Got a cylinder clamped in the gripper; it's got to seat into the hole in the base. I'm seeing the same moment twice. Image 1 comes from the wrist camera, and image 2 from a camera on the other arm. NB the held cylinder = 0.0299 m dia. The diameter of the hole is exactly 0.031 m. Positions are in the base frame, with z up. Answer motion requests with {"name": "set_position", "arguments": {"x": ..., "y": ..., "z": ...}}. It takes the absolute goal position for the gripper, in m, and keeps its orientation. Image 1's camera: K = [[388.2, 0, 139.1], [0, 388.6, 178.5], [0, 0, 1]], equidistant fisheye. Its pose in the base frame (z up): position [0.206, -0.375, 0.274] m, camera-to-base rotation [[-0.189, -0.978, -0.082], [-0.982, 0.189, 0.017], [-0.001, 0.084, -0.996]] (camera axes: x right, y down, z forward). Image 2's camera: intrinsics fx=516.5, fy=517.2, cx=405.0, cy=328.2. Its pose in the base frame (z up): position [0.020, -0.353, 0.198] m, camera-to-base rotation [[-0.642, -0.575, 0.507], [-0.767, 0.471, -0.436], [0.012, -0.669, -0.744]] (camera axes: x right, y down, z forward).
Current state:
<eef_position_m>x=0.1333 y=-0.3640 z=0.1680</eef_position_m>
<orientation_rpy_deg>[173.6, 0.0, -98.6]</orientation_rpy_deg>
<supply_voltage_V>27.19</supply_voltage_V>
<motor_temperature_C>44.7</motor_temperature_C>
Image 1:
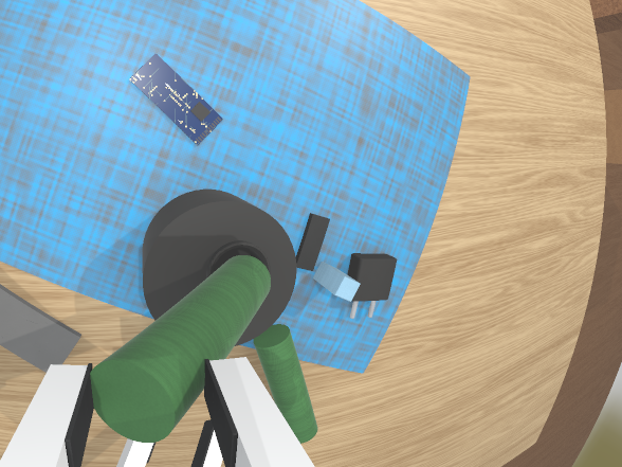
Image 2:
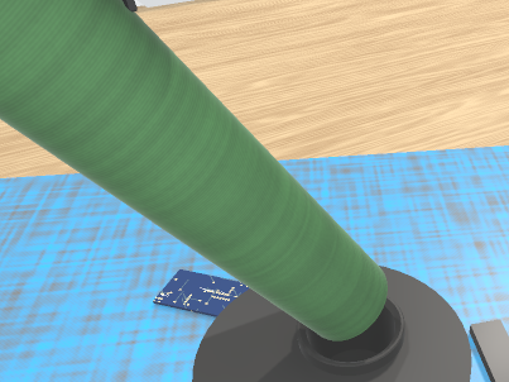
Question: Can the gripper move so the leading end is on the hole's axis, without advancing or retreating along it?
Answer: {"name": "set_position", "arguments": {"x": 0.1332, "y": -0.3644, "z": 0.1680}}
